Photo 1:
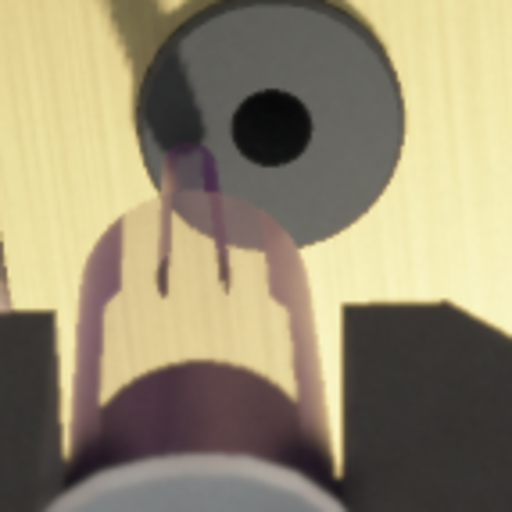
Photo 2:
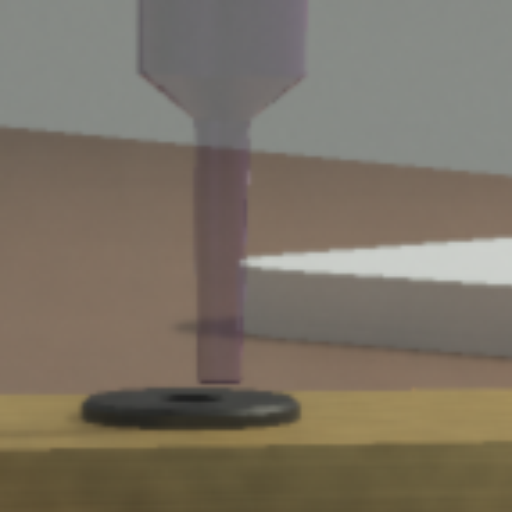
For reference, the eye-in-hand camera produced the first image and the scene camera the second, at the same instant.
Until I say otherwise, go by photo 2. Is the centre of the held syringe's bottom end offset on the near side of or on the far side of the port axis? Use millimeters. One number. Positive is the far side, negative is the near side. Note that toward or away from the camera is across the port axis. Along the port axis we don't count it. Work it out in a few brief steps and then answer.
Photo 2: tip at (219,382), port at (191,398)
Photo 1: tip at (189,167), port at (271,128)
Let g be the gap along the axis, d the offset away from photo 2's camera, and s the offset to the right in photo 2
s ≈ 1.9 mm
In photo 2 it looks 1.1 mm out along the axis: 0.99 g + 0.11 d = 1.1
In photo 1 it looks -4.7 mm across the axis (right is positive): 0.99 d - 0.14 s = -4.7
Solving: g = 1.6 mm, d = -4.5 mm
Answer: -4.5
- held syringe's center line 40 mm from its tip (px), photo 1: (201,462)
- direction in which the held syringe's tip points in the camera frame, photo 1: [-0.02, -0.37, 0.93]
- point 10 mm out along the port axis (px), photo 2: (192,253)
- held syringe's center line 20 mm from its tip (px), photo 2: (222,87)
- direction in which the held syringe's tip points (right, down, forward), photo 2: [-0.02, 1.00, 0.05]
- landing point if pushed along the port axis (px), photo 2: (219,405)
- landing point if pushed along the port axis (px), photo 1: (189,159)
